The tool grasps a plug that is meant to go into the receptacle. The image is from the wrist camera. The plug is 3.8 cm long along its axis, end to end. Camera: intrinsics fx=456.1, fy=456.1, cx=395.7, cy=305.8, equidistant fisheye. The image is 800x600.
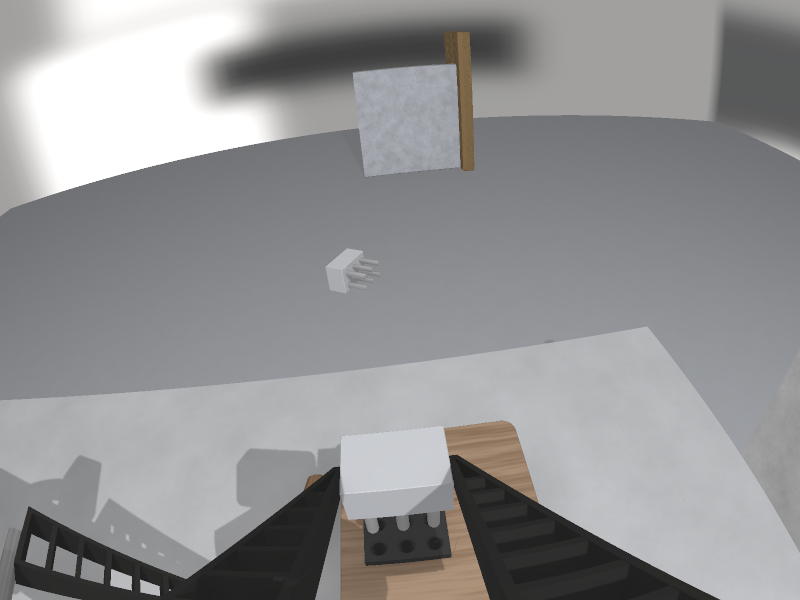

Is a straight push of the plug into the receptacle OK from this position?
Yes. It's lined up and straight, so guide it straight in.
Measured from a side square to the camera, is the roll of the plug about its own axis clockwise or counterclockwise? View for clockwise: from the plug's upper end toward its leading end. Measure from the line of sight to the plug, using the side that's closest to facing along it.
clockwise
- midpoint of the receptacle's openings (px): [405, 533]
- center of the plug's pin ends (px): [402, 512]
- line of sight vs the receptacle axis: 27 degrees
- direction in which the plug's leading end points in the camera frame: [0.08, 0.82, 0.57]
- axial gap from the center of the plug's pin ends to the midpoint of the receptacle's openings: 20 mm
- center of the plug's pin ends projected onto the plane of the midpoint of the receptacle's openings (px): [405, 534]
